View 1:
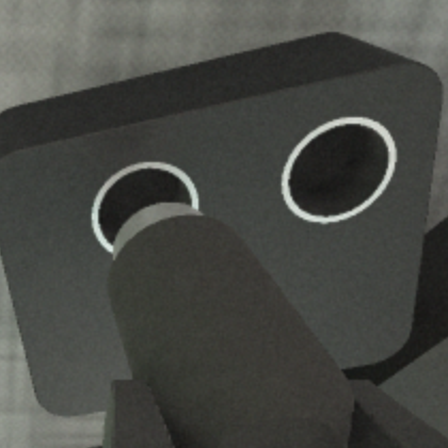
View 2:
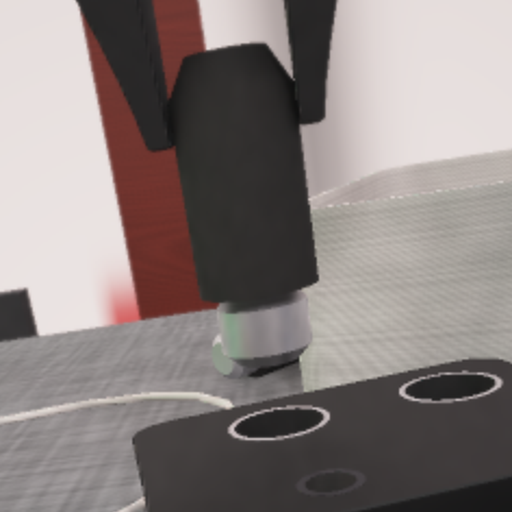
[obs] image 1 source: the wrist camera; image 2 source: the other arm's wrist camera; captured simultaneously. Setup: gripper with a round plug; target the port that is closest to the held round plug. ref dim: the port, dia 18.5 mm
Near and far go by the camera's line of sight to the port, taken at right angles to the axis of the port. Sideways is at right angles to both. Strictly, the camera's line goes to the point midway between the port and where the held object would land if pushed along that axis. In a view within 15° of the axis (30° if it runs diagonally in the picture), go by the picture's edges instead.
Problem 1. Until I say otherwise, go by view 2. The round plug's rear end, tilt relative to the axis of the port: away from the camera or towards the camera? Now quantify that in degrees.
0°
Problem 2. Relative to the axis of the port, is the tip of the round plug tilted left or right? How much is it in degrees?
0°
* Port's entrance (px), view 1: [144, 213]
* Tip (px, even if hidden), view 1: [159, 242]
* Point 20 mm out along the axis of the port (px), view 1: [168, 259]
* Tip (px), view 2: [269, 358]
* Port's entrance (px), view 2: [279, 422]
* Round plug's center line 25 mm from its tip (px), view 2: [250, 230]
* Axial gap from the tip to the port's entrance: 13.4 mm
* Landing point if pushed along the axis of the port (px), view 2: [279, 422]
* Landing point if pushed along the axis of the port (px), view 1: [144, 213]
